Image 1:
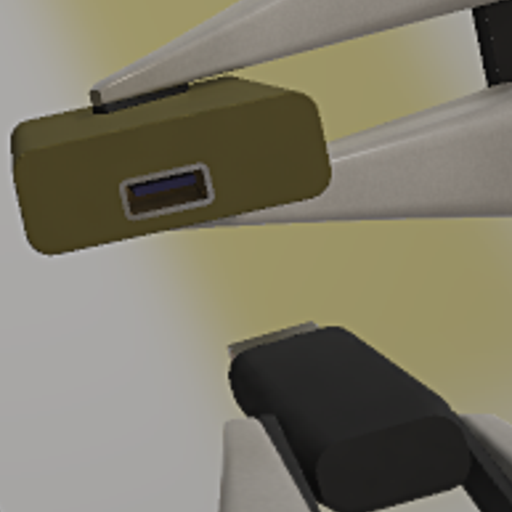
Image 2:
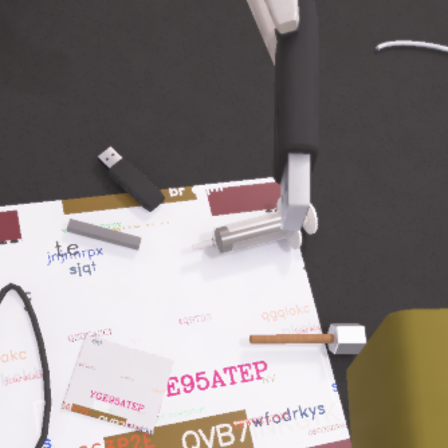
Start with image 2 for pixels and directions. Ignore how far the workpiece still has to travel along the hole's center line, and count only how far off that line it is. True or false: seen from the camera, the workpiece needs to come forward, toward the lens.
False
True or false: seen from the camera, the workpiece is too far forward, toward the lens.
True
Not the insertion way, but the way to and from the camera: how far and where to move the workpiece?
10.2 mm farther from the camera
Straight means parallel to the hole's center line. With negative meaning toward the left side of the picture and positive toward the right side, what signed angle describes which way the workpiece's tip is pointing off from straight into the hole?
-3°
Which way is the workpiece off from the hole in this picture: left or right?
left
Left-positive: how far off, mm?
17.8 mm
